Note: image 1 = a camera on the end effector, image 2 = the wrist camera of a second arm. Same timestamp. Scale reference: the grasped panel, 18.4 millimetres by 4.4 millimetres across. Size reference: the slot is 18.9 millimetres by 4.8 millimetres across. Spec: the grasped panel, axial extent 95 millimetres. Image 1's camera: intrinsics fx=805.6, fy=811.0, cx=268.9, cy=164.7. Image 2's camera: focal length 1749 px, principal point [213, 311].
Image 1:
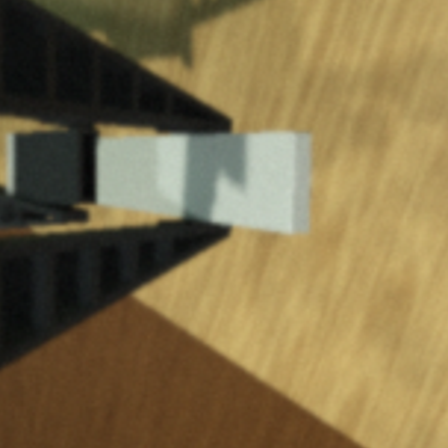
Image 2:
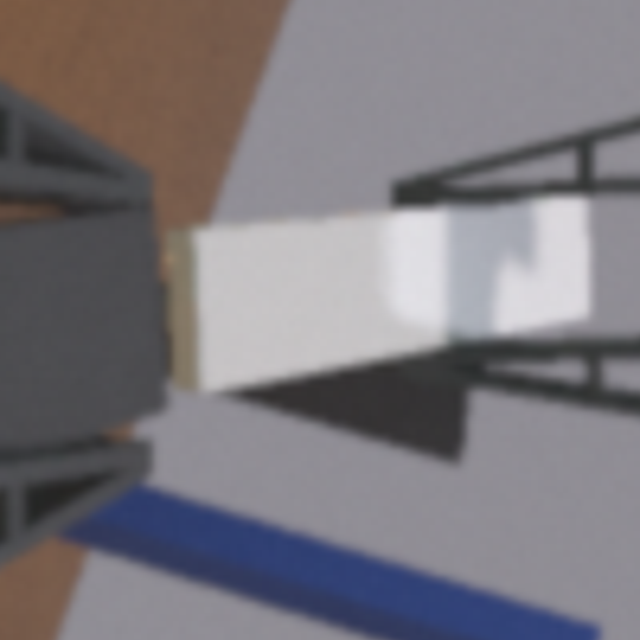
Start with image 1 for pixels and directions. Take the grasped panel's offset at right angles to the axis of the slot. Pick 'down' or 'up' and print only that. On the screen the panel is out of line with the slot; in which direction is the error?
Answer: down
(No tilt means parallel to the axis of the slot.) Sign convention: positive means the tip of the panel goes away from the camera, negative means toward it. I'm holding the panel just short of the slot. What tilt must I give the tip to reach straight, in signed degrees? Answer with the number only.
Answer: -11.0
